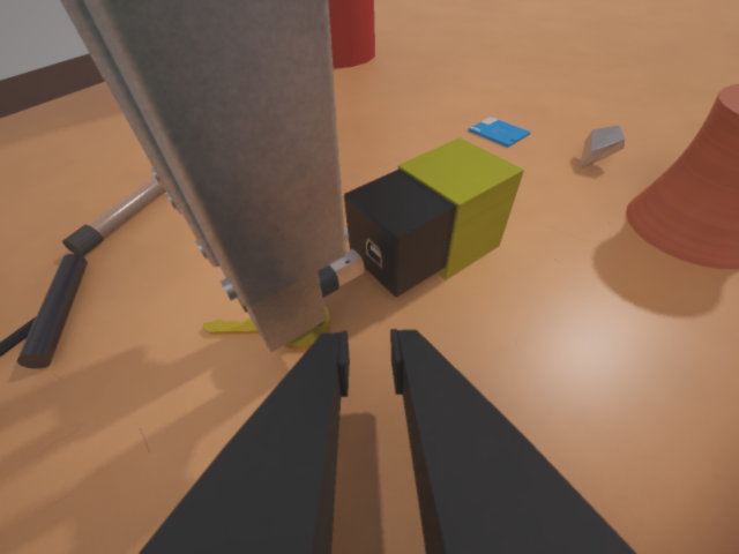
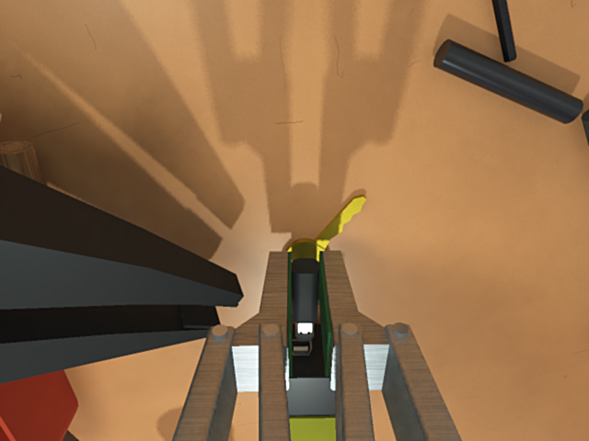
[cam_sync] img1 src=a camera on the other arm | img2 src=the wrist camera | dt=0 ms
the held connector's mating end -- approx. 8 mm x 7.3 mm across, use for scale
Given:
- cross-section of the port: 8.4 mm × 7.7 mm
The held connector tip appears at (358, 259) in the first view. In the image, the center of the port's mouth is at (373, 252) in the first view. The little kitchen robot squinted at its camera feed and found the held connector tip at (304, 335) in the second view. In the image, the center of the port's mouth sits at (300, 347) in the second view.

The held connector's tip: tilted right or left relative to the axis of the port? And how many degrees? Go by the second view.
0°
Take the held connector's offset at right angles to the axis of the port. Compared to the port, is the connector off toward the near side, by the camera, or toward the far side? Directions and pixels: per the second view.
Toward the far side, 1.4 mm.
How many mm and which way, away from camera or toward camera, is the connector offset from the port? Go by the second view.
1.4 mm away from the camera.
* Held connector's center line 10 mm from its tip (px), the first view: (335, 271)
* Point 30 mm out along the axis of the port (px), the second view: (301, 297)
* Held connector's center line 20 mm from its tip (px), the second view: (304, 301)
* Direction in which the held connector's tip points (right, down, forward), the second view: [0.01, 0.86, 0.52]
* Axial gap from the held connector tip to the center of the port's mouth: 6.2 mm
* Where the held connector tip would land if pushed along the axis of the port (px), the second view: (304, 345)
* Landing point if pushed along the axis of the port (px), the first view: (371, 252)
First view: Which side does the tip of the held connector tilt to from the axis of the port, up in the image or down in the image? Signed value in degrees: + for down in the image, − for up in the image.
0
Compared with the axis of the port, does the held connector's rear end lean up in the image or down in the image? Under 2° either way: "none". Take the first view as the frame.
none
